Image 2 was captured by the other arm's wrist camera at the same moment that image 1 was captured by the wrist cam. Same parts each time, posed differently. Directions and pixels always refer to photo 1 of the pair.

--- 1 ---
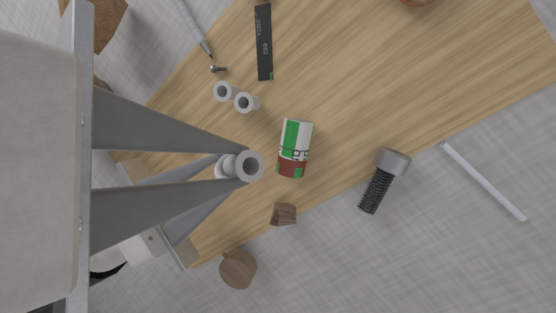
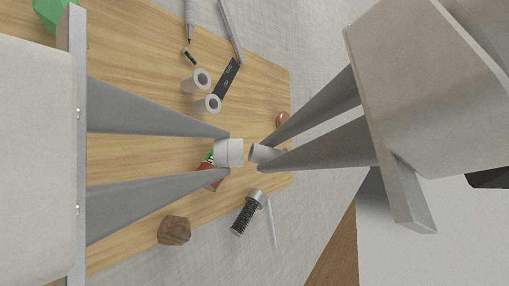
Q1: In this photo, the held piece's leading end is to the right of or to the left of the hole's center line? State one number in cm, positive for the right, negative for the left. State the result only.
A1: 0.00
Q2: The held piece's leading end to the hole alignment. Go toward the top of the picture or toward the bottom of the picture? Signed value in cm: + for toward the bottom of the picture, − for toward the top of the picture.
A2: 0.03
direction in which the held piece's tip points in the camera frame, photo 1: [-0.58, 0.02, 0.82]
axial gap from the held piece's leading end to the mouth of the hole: 0.69 cm

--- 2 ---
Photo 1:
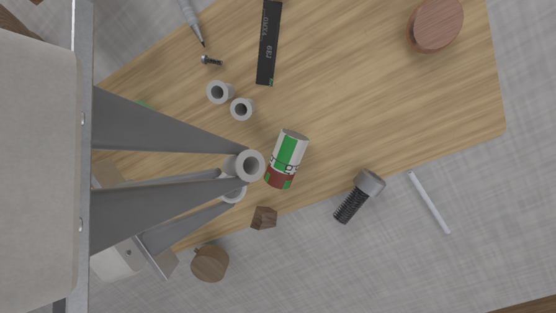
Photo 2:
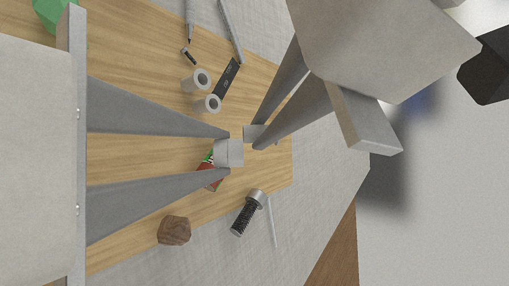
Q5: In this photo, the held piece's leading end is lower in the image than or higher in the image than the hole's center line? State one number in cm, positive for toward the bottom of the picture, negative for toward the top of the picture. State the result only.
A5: -1.75
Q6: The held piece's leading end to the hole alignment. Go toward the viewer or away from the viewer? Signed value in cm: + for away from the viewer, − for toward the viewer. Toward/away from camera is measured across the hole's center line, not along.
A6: 0.43
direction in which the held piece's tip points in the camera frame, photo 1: [-0.59, 0.04, 0.81]
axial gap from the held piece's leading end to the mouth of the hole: 0.09 cm

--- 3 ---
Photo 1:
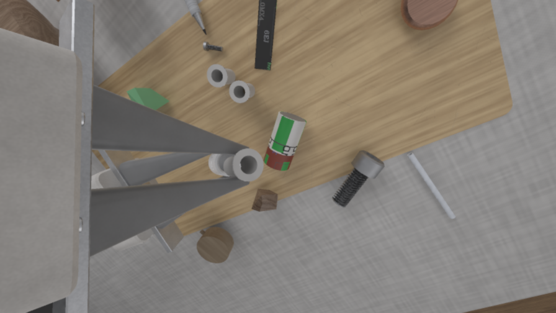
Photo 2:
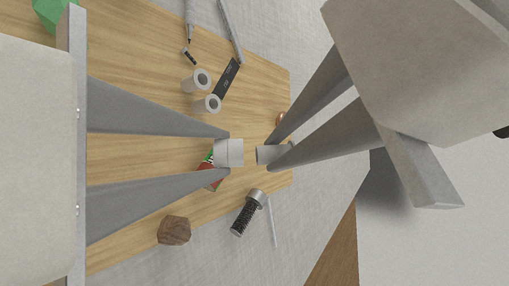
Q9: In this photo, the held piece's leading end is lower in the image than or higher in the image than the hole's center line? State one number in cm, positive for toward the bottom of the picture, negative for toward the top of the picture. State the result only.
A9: 0.33
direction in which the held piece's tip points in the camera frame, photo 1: [-0.51, 0.08, 0.85]
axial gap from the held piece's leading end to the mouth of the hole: 1.16 cm

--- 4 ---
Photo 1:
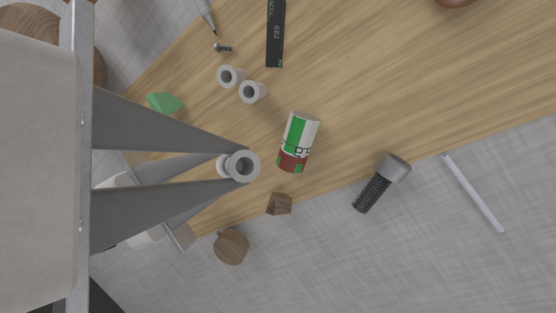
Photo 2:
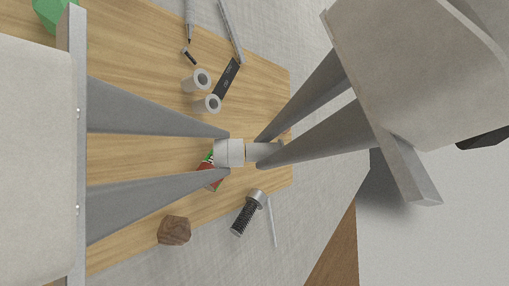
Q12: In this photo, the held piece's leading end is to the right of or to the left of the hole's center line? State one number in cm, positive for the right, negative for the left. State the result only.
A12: 0.01
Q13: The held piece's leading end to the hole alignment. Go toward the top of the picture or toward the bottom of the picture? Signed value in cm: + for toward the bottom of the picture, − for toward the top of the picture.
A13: 0.00
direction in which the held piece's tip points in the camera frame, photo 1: [-0.40, 0.03, 0.92]
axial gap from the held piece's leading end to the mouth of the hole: 0.20 cm

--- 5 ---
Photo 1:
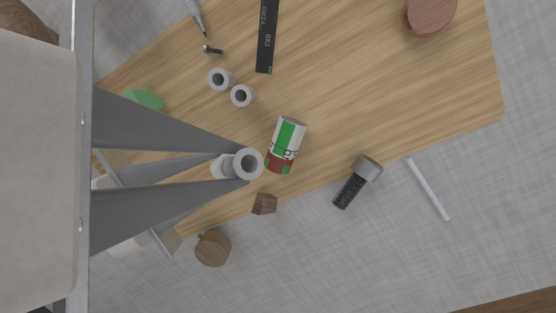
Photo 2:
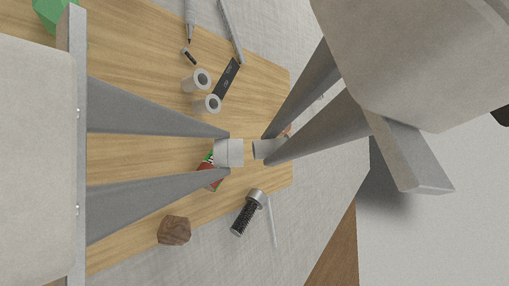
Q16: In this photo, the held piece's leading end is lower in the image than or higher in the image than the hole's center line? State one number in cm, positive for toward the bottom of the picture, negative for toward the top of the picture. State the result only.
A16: -0.03
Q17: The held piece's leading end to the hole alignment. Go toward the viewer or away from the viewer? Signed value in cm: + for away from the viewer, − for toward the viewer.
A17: 0.25
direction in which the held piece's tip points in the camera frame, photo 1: [-0.54, 0.12, 0.84]
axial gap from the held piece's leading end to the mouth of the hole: 0.90 cm
